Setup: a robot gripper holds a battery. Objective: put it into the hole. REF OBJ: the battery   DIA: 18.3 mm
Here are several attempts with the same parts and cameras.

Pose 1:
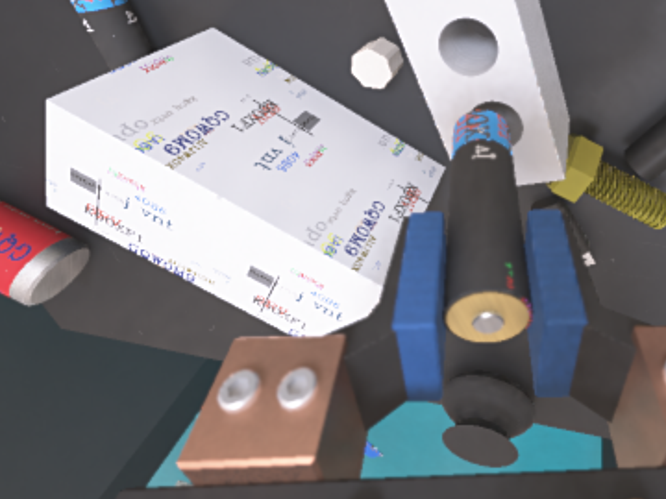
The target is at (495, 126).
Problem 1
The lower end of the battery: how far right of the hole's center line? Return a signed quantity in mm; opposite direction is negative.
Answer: -3.4
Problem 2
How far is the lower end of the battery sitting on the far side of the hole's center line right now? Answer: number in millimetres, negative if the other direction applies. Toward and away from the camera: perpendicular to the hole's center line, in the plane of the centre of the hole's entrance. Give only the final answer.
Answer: 1.7

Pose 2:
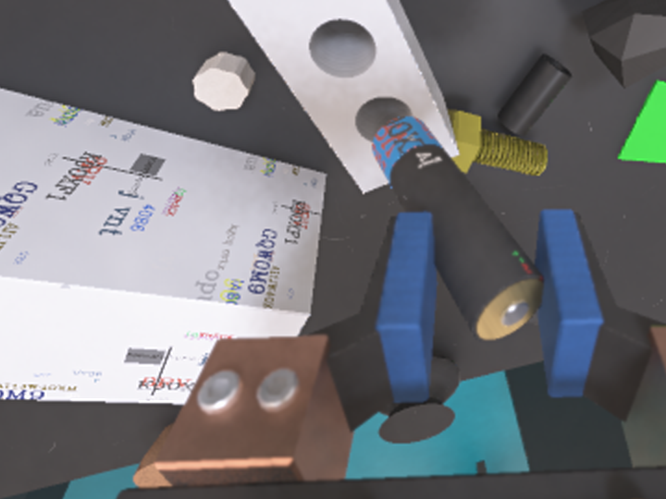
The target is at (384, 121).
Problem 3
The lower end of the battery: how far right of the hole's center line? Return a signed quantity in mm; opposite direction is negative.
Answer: 4.4

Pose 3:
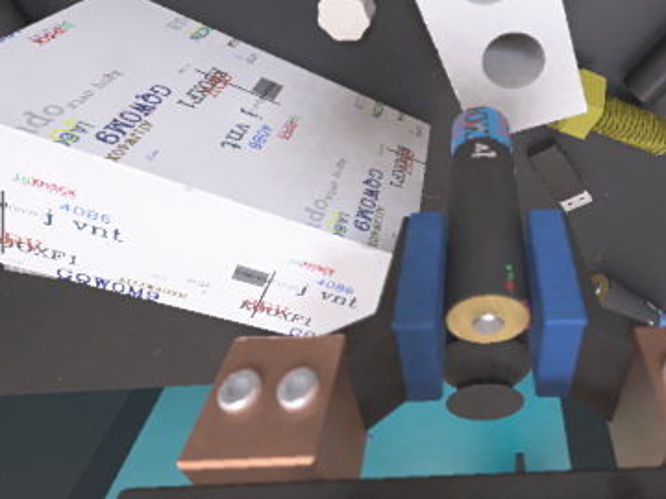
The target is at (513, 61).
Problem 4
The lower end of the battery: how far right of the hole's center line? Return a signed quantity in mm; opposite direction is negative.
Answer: -12.0
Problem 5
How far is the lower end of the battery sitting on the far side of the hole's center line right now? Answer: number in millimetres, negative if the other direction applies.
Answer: 22.6

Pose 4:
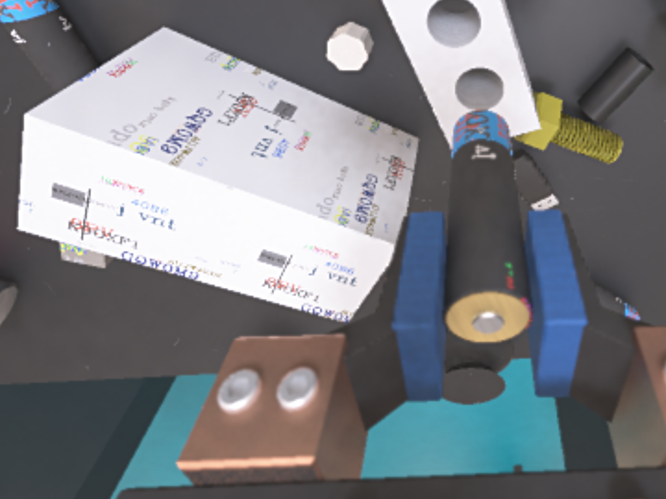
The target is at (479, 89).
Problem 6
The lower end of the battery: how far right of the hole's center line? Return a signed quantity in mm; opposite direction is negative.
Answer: 0.0
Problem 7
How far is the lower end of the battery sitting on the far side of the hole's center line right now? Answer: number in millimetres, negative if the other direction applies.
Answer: 0.0

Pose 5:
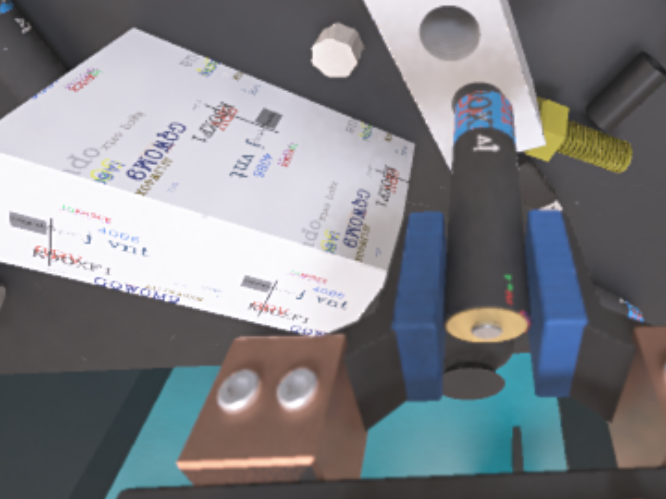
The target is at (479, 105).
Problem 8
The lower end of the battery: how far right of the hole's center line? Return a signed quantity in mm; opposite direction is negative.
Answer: 1.6
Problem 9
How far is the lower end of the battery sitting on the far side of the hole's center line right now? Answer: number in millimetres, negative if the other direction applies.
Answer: -5.9

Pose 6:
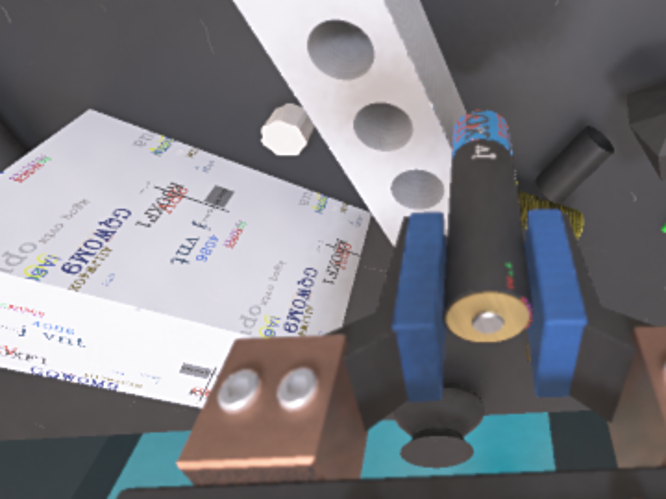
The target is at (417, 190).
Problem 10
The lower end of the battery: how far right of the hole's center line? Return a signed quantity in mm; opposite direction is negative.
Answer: 20.0
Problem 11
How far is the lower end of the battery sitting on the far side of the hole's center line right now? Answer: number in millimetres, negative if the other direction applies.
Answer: -26.2

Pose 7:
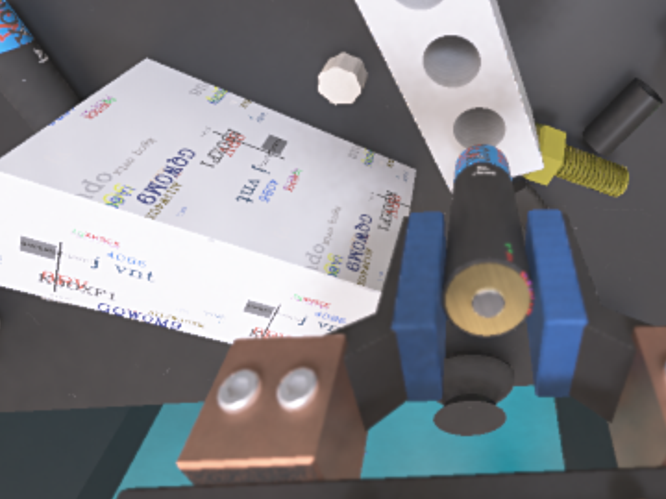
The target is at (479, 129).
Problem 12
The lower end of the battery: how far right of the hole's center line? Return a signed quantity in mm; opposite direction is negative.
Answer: 0.5
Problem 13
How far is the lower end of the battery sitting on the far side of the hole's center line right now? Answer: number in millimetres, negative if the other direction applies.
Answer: 6.3

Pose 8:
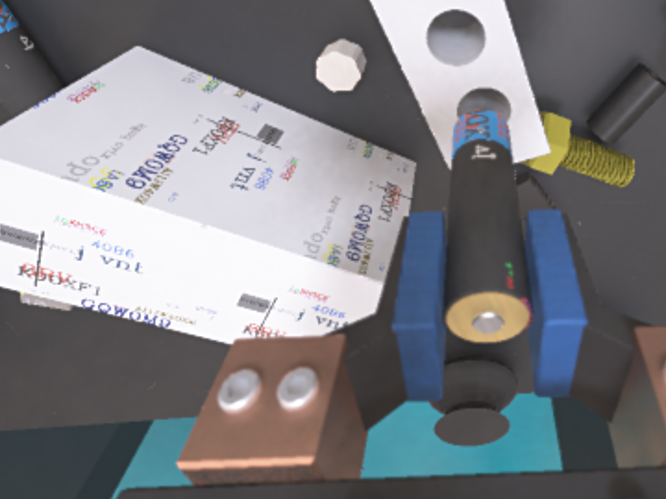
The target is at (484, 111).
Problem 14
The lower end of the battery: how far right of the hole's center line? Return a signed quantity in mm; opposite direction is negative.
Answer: -1.5
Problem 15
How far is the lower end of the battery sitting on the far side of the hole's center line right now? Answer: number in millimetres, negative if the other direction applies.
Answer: 1.2
